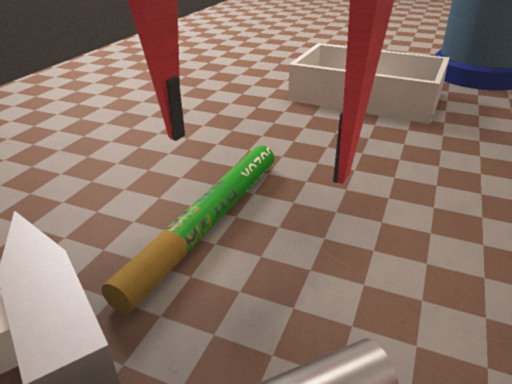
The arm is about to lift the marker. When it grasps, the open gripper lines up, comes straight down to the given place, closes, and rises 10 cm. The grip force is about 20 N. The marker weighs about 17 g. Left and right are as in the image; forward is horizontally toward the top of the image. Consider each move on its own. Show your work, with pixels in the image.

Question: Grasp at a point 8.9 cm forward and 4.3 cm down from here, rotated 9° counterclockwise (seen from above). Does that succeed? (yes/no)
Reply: Open fingertips: [200, 141] and [311, 159]
Their height above the table: 0.6 cm
Way in: clear.
Between the pads: nothing. They close 0.5 cm to the side of it.
Answer: no

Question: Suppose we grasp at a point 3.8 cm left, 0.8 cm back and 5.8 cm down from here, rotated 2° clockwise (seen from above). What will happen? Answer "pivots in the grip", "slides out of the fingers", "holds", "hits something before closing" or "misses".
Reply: Open fingertips: [123, 237] and [245, 292]
Their height above the table: -0.8 cm
Way in: a finger hits the table at [244, 286].
Answer: hits something before closing
